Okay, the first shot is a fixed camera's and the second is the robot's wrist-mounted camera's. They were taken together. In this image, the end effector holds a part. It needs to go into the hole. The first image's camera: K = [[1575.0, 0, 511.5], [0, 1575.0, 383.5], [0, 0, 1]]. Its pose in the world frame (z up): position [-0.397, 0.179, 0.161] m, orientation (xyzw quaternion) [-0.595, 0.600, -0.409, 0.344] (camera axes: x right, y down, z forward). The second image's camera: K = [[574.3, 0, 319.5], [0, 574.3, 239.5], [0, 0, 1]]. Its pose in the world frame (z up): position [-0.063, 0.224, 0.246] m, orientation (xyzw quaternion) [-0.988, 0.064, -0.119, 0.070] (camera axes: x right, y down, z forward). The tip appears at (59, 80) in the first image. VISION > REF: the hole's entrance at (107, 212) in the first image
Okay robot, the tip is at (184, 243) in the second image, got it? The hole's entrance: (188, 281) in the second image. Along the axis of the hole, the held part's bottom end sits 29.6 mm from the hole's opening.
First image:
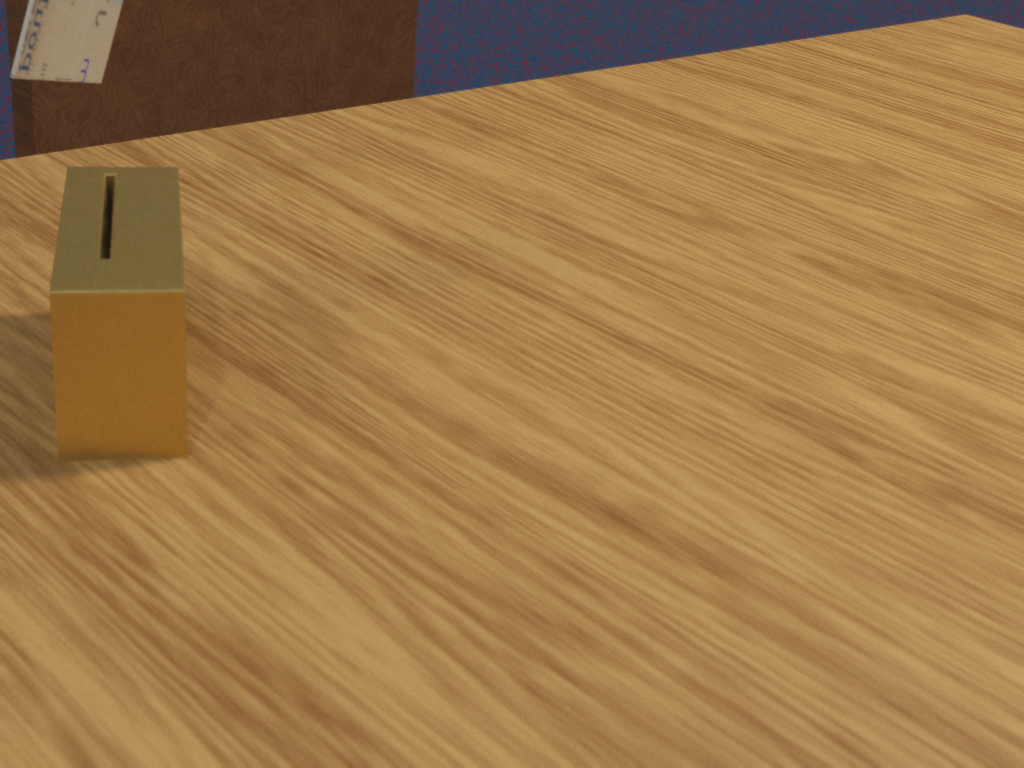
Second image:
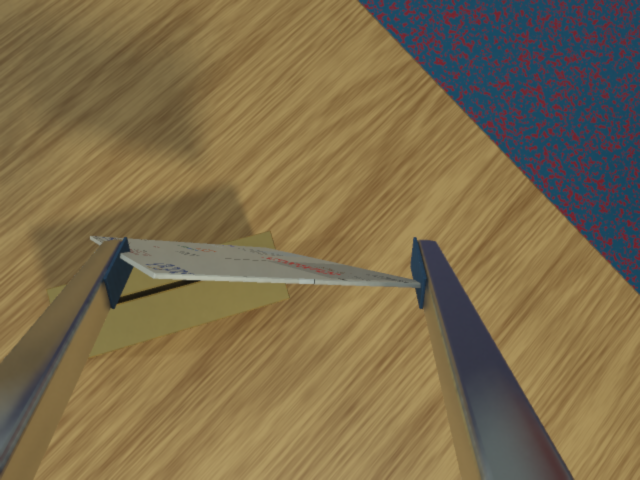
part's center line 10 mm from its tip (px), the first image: (70, 35)
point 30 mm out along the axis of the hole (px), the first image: (102, 80)
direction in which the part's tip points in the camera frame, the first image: [-0.30, 0.94, 0.18]
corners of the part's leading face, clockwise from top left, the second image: (95, 236), (262, 247), (261, 250), (94, 239)
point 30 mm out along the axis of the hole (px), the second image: (189, 272)
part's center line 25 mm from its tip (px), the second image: (208, 250)
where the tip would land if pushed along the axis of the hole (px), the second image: (184, 255)
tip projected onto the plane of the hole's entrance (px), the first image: (65, 211)
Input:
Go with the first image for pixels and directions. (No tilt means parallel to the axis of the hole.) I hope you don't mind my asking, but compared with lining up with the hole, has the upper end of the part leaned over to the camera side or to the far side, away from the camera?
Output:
Far side
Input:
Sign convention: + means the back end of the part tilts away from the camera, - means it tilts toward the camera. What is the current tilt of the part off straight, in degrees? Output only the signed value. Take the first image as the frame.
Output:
+10.4
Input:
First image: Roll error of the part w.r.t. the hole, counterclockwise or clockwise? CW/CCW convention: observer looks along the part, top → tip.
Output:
clockwise
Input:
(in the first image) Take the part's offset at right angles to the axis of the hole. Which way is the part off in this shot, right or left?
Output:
It's off to the left.
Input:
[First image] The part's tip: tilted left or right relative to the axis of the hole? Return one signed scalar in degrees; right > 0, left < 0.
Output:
-16.6
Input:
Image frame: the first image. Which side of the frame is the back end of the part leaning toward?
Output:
Right
